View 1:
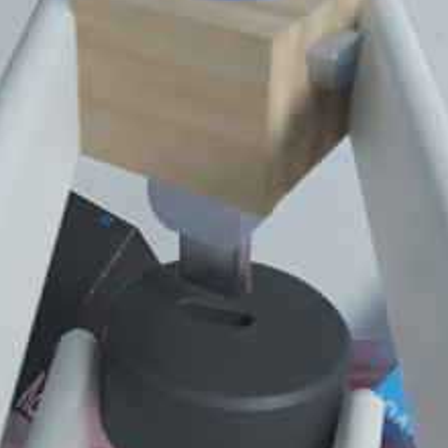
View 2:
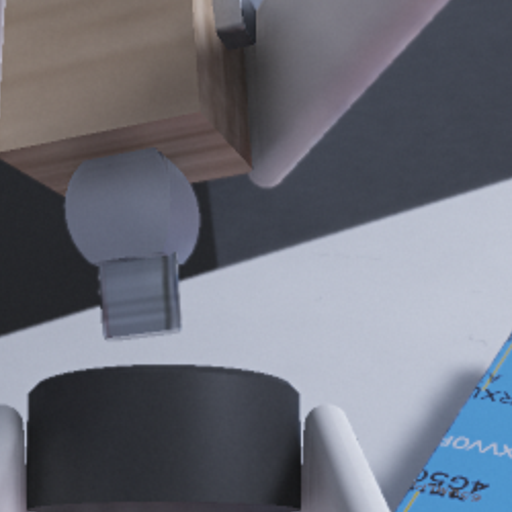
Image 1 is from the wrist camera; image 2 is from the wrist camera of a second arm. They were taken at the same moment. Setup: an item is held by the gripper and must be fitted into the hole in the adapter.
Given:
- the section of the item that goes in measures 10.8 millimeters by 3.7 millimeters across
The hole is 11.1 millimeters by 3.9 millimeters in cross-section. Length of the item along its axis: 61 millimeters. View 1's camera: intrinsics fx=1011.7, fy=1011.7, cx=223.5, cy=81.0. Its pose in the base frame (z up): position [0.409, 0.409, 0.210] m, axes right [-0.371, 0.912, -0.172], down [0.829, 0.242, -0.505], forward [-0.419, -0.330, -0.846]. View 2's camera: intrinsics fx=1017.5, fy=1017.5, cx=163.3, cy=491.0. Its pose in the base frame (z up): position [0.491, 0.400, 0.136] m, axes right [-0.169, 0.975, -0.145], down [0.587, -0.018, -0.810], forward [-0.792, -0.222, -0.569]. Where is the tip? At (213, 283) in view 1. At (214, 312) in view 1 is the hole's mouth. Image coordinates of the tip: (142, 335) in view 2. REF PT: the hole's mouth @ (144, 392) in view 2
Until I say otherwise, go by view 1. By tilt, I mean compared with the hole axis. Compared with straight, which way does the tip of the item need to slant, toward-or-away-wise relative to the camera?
Toward the camera
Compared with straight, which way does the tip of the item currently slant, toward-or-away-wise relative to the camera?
Away from the camera
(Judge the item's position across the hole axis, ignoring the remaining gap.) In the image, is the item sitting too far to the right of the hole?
No
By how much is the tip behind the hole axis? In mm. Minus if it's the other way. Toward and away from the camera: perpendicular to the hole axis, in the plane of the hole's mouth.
-3
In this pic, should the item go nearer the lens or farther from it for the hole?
Farther
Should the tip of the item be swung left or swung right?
It should be swung left.
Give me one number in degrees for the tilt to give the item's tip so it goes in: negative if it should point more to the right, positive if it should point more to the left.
+4°
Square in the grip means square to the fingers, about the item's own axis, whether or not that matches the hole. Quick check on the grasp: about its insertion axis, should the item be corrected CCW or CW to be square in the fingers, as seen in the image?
CCW
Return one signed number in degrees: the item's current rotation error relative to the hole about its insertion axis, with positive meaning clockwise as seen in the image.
20
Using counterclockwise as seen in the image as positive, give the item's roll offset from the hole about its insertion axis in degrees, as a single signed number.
-20
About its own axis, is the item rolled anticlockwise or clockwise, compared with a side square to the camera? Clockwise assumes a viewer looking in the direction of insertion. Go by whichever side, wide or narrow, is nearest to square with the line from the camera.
clockwise
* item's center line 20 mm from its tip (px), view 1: (217, 159)
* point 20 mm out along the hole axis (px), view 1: (229, 190)
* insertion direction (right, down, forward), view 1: [-0.11, 0.92, 0.37]
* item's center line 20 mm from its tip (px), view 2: (131, 183)
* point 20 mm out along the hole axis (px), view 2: (144, 245)
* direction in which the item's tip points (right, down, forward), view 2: [0.07, 1.00, 0.00]
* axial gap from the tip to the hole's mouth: 7 mm
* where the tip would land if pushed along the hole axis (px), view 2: (142, 387)
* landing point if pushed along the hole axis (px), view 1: (208, 324)
